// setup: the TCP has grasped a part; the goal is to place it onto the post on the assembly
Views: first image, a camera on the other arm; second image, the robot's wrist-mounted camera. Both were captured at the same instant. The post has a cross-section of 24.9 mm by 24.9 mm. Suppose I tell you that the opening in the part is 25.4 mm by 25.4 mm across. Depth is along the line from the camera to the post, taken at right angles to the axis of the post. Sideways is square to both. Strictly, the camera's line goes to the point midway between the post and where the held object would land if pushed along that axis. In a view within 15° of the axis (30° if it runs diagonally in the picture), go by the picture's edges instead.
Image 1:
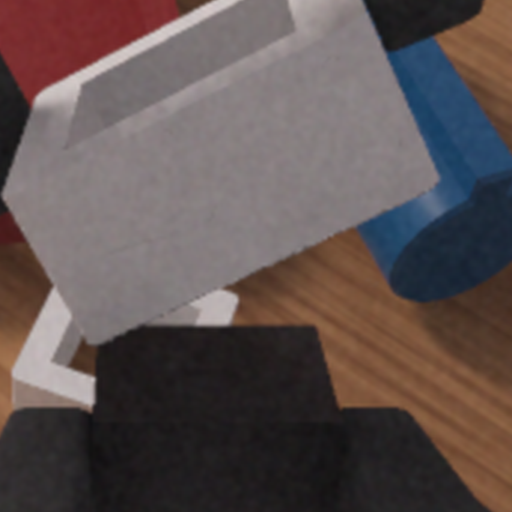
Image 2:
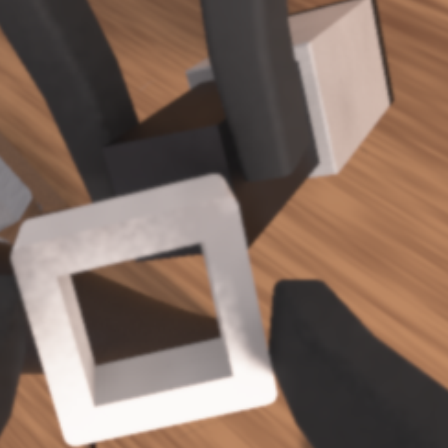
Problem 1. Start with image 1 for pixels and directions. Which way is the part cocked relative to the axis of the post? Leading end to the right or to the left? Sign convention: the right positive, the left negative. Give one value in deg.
+27
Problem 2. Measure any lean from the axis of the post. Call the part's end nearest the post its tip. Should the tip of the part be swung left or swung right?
It should be swung left.
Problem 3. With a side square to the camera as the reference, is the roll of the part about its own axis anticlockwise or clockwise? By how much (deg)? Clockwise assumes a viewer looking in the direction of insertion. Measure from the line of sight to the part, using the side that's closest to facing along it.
7° clockwise
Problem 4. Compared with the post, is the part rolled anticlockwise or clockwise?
Clockwise
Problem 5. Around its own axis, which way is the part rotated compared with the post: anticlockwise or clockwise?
Clockwise
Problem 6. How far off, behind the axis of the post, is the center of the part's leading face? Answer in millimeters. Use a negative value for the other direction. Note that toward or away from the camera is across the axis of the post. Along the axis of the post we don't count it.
+14.1
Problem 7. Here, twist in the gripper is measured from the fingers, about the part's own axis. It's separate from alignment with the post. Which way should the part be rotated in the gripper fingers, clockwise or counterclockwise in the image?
Clockwise
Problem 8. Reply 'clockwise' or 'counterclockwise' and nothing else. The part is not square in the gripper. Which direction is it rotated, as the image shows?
counterclockwise
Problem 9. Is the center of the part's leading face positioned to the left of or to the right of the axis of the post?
Right
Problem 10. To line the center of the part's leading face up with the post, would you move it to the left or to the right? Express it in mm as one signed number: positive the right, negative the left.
-3.7
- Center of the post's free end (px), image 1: [211, 370]
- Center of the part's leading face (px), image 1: [251, 205]
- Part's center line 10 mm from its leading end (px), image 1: [212, 126]
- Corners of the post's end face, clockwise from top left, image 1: [98, 324], [315, 324], [343, 422], [91, 422]
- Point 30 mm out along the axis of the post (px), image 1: [219, 86]
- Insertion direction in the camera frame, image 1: [0.01, 0.89, 0.46]
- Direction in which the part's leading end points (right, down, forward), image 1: [0.47, 0.78, 0.40]
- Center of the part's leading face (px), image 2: [143, 292]
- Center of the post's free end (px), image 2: [174, 197]
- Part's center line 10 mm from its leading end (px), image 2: [145, 311]
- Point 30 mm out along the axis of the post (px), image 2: [105, 258]
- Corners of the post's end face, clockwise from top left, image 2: [101, 147], [217, 124], [248, 249], [135, 262]
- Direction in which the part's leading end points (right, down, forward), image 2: [0.02, -0.35, 0.94]
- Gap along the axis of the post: 13.5 mm
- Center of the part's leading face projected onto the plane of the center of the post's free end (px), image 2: [170, 264]
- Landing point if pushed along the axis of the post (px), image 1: [247, 320]
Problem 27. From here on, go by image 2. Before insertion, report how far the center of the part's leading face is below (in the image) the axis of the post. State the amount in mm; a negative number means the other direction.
+9.1
